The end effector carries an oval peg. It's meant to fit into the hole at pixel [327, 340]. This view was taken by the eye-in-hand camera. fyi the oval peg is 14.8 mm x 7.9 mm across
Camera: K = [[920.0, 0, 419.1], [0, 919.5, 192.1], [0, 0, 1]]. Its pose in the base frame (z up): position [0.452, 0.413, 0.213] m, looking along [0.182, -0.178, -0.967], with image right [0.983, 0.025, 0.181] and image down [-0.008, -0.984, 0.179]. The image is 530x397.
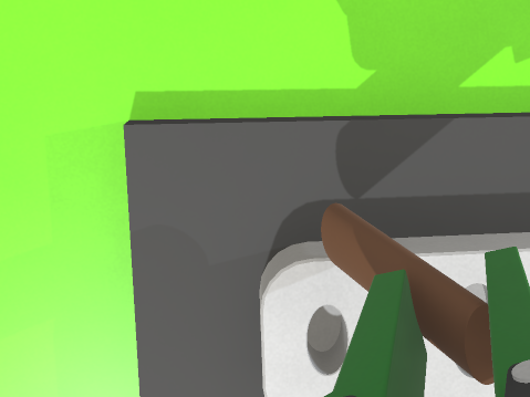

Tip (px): (339, 235)
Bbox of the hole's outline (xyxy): [306, 305, 347, 374]
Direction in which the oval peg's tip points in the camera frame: [-0.50, -0.28, 0.82]
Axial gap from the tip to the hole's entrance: 3.3 mm
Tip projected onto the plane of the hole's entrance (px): (338, 232)
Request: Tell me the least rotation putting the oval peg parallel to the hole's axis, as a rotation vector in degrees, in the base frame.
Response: [-7, -20, 0]
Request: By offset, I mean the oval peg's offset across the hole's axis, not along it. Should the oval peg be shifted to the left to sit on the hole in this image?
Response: Yes
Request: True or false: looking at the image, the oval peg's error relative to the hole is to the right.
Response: True
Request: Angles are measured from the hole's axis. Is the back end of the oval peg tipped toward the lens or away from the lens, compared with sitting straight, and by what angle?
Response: Away from the lens, 13°
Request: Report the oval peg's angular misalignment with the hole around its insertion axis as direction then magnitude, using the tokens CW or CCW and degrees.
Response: CCW 14
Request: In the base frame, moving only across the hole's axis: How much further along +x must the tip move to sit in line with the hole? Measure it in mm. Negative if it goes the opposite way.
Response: -2.1
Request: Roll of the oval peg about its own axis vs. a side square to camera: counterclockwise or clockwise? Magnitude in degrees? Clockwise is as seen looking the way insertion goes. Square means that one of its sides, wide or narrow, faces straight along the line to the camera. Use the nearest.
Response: Clockwise, 36°
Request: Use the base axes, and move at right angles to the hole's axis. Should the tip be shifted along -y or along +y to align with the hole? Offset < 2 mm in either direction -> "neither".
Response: -y
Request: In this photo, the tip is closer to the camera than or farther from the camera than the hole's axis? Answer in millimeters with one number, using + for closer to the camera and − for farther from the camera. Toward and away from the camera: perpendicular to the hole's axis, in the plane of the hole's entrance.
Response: 21.9
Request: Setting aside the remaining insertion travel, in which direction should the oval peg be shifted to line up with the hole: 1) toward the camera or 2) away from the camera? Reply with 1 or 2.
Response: 2
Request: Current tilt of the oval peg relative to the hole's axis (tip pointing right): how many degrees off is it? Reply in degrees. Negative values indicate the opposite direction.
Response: -17
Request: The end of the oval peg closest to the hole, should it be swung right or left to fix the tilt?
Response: It should be swung right.
